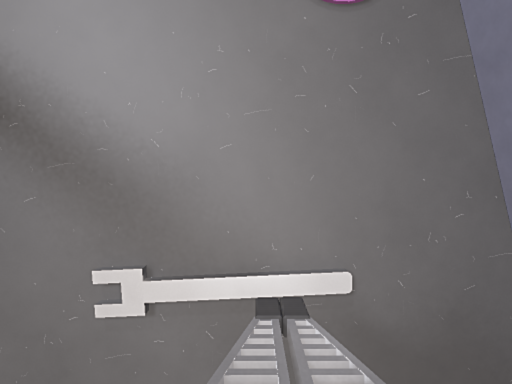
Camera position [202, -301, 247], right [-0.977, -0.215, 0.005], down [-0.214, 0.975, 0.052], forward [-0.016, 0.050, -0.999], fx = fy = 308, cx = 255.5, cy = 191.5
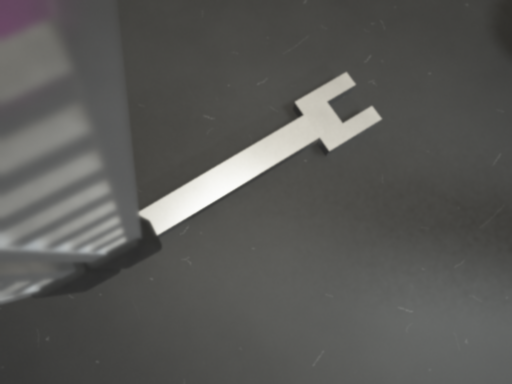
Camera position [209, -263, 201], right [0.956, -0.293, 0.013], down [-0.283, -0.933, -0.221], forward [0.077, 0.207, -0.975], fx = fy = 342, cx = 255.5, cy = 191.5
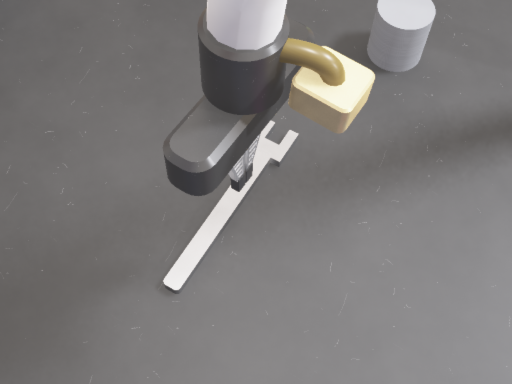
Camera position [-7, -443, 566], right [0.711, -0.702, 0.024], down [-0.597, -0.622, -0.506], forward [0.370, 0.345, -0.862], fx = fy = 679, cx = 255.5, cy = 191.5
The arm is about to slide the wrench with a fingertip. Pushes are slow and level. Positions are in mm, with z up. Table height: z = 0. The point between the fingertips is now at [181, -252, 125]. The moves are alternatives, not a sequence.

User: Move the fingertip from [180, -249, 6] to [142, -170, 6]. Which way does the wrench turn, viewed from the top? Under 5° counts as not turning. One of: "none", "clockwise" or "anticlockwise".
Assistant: clockwise

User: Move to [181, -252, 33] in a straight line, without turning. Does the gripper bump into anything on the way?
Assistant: No.

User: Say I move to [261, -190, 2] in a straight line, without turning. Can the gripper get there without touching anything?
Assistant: No

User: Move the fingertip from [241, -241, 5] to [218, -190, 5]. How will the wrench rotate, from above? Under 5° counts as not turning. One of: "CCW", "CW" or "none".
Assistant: CCW

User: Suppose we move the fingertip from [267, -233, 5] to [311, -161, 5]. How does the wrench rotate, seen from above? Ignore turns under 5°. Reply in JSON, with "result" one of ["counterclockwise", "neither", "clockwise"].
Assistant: {"result": "counterclockwise"}

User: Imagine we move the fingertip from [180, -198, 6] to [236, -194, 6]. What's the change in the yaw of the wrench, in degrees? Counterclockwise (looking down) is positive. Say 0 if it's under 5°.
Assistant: 0

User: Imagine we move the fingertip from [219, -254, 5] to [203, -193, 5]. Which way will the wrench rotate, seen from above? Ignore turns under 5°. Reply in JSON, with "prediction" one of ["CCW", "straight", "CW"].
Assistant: {"prediction": "CW"}

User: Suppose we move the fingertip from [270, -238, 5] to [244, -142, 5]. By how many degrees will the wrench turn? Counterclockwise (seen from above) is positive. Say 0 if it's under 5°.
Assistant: 34

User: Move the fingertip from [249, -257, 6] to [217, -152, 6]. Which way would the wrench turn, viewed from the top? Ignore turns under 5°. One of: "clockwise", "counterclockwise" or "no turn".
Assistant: counterclockwise

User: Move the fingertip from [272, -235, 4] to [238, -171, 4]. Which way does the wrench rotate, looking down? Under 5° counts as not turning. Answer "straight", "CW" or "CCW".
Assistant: CCW

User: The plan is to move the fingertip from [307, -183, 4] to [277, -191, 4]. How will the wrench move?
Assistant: It slides along with almost no turn.

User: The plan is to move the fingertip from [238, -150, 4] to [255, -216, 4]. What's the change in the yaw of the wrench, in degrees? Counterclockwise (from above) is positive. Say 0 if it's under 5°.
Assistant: -16

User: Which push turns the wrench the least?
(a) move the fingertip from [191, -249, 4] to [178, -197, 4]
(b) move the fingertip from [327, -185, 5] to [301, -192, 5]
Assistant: (b)

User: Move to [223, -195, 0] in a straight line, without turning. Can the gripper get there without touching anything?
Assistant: No
